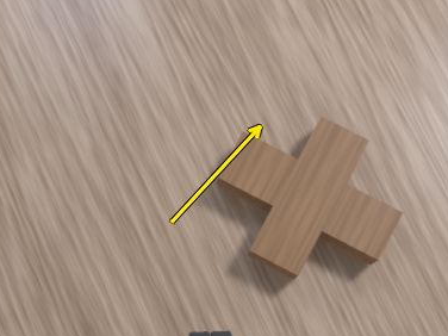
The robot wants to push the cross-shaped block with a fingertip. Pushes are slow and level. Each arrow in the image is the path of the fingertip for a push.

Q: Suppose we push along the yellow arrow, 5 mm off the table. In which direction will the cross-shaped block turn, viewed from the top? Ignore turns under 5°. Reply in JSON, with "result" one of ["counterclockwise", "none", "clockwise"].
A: {"result": "clockwise"}
